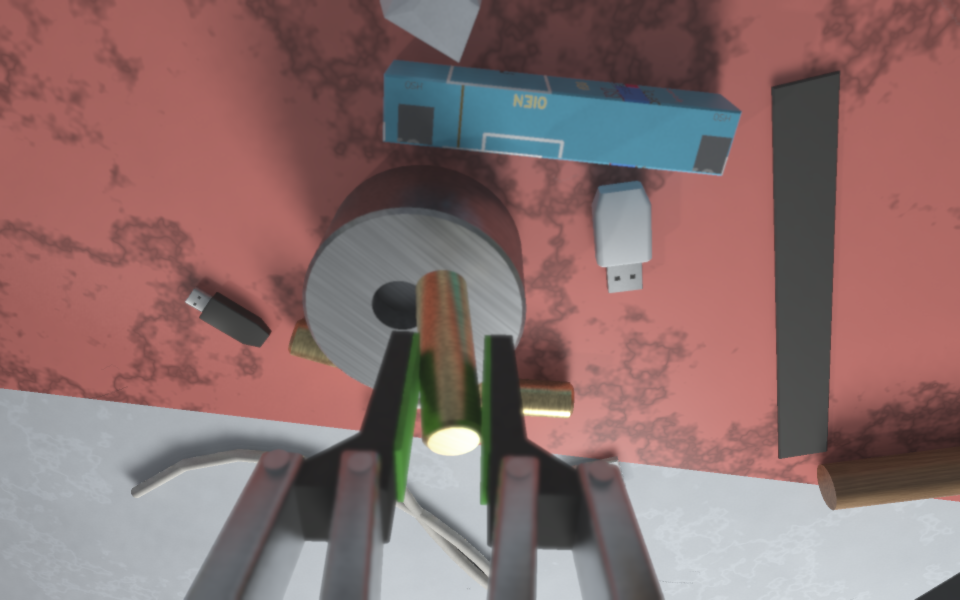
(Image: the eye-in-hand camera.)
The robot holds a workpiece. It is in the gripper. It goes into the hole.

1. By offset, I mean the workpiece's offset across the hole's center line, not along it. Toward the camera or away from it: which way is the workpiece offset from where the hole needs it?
Toward
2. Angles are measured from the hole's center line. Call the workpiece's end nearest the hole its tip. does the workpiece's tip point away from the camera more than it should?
no
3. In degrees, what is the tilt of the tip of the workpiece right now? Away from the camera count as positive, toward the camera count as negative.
-14°
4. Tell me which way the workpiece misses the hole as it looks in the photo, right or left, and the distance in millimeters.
Right, 10.3 millimeters
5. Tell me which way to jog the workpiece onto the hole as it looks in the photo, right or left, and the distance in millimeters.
Left, 10.3 millimeters
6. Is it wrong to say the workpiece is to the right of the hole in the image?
No
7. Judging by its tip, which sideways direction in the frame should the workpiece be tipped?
Right
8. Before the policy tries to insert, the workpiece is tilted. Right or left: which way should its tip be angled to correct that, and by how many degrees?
Right, 10 degrees
